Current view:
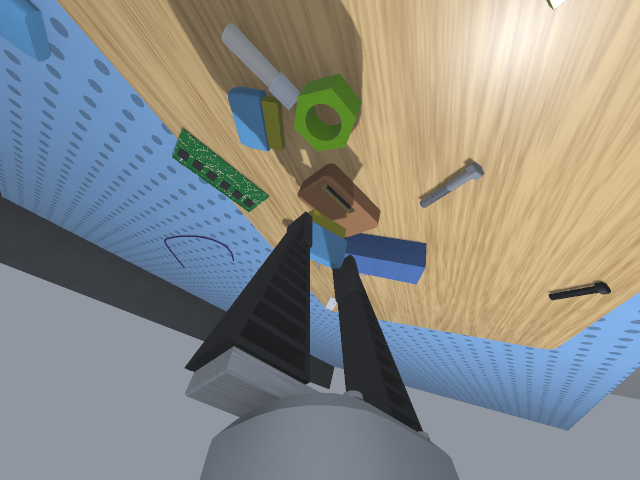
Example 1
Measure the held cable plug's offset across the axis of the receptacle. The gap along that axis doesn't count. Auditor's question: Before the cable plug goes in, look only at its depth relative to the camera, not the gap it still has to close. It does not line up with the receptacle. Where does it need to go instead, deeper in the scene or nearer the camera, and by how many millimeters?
Nearer the camera, 3.7 mm

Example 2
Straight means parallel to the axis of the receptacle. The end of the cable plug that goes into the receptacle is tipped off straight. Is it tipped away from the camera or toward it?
toward

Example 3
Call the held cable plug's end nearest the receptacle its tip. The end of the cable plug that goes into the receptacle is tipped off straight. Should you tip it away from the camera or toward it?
away

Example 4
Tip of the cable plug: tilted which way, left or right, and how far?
5° to the left

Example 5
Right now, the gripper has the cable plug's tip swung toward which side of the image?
Left

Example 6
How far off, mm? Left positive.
2.3 mm
